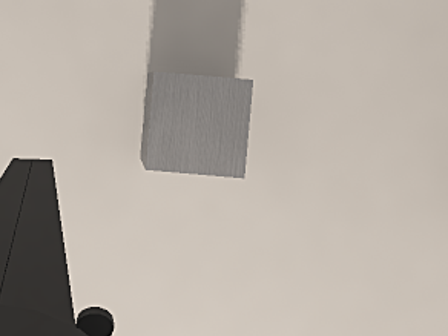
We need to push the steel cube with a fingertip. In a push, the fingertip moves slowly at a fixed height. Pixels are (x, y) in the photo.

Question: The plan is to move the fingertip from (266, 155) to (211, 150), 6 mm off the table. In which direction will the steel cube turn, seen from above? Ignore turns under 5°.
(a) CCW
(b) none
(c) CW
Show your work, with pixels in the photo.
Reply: In the photo, it goes mostly left.
The center of mass is at (192, 121). Projected to the push's height, it's at (188, 120).
The push's line passes below the center of mass.
Pushing left, below the center of mass, turns it clockwise.
Answer: c
